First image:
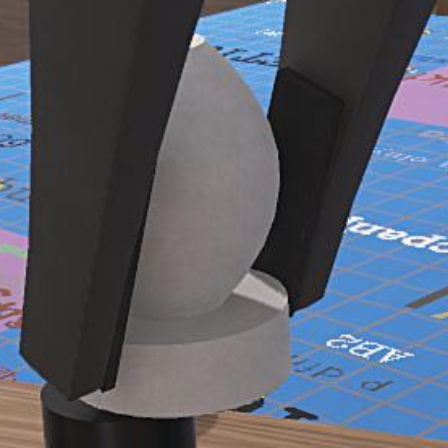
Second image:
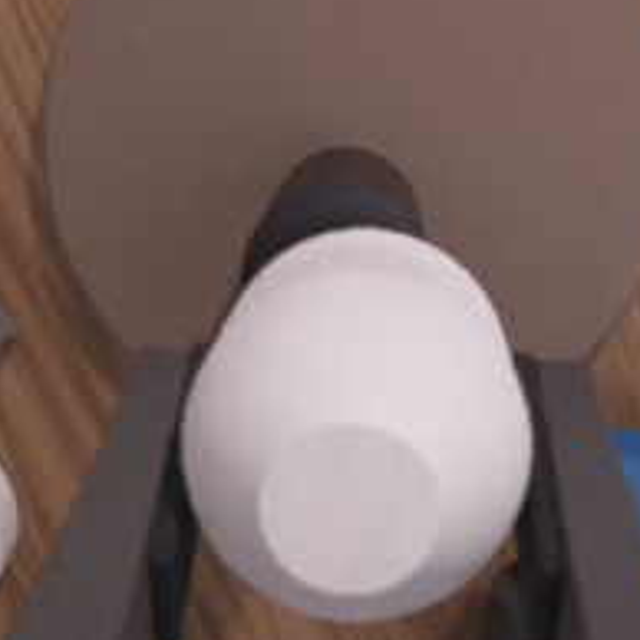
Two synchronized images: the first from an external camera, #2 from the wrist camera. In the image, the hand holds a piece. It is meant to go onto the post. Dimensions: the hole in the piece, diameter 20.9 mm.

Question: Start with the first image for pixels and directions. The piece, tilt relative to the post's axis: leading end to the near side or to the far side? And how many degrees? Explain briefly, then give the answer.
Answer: If it were straight, the piece would be seen about 67° from end-on
It's seen about 67° from end-on
Its rear end leans 67 - 67 = 0°
Answer: 0°
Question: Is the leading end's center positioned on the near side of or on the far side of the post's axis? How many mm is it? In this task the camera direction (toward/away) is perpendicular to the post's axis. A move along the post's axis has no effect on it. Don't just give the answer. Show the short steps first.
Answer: Leading end at [176, 369], post at [116, 389]
Gap along the axis ≈ 4.3 mm
Pushed straight on, it lands at [178, 401]
Its miss has a component of 14.4 px to the near side
Scale that way ≈ 3.21 px/mm
Offset = 14.4 / 3.21 = 4.5 mm
Answer: near side, 4.5 mm
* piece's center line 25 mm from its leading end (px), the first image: [161, 178]
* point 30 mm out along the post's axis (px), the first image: [99, 166]
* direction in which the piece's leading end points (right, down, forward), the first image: [0.10, 0.97, 0.21]
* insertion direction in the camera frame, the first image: [0.09, 0.98, 0.20]
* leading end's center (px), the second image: [363, 371]
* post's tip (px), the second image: [337, 279]
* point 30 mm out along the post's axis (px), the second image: [327, 344]
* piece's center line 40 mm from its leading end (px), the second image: [351, 501]
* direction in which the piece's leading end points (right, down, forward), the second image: [0.01, -0.22, 0.98]
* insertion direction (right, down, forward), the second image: [-0.01, -0.22, 0.98]
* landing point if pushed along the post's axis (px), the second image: [364, 361]
